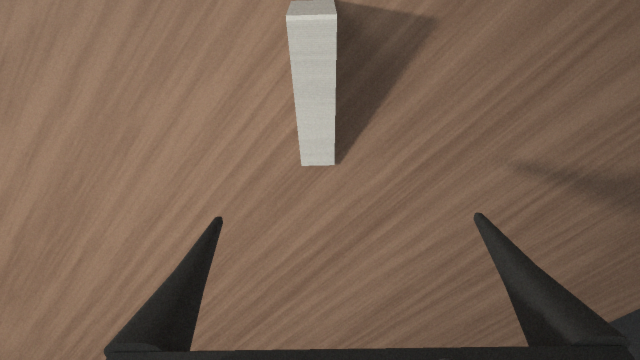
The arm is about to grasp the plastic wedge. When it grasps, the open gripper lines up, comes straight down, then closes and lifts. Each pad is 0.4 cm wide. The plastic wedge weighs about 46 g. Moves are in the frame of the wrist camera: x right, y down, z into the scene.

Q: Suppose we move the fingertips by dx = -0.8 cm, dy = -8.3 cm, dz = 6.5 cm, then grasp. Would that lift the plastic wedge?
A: Yes

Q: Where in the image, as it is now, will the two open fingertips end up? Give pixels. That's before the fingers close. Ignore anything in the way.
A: [239, 59] and [409, 56]

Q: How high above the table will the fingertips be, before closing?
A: 0.6 cm
